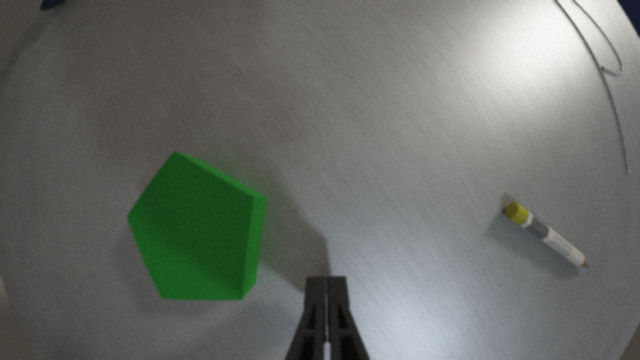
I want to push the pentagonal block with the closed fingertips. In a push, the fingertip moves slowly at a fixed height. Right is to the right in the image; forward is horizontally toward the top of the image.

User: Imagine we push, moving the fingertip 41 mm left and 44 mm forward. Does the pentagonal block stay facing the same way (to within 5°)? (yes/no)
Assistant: no
